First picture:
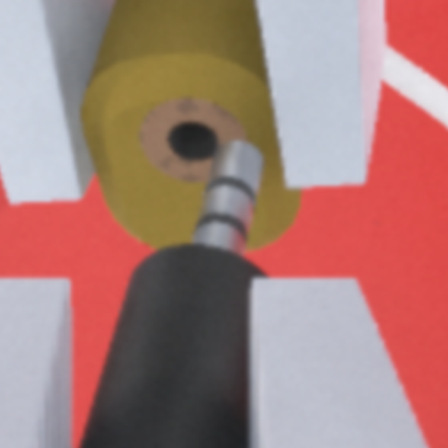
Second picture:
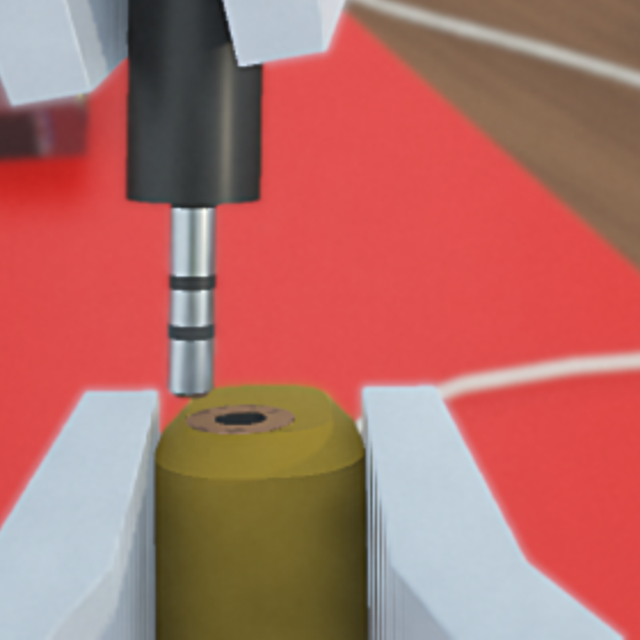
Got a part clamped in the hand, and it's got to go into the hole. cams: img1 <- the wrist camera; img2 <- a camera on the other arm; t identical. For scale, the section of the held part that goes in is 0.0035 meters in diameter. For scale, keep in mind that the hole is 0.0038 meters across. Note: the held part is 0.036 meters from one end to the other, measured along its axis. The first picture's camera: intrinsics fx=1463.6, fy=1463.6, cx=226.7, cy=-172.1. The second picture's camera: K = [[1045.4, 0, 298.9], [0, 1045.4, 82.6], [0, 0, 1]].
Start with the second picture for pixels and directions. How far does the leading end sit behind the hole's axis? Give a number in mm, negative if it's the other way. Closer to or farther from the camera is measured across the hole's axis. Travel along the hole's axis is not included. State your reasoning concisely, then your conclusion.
The second picture: leading end at (190, 394), hole at (240, 419)
The first picture: leading end at (239, 155), hole at (193, 141)
Let g be the gap along the axis, d the offset away from the second picture's camera, and s the offset to the right in the second picture
s ≈ -3.6 mm
In the second picture it looks 1.8 mm out along the axis: 0.97 g + 0.25 d + 0.01 s = 1.8
In the first picture it looks 0.3 mm out along the axis: 0.67 g + 0.67 d + 0.32 s = 0.3
Solving: g = 1.8 mm, d = 0.4 mm
Final answer: 0.4
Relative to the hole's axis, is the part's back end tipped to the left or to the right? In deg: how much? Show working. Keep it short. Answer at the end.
Leading end at (190, 394)
20 mm back along its center line: (194, 116)
If it were straight, that would be at (187, 116)
The difference has a component of 7.9 px to the right
At about 13.82 px/mm, that's 7.9 / 13.82 = 0.6 mm
Its back end leans asin(0.6 / 20) = 2° that way, so its leading end points to the left
Final answer: 2° right
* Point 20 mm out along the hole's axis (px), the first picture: (144, 364)
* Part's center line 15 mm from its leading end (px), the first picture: (201, 316)
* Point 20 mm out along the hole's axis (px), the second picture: (236, 140)
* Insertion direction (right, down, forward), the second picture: [0.02, 1.00, -0.06]
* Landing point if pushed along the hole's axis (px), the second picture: (190, 419)
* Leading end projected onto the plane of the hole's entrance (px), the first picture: (242, 138)
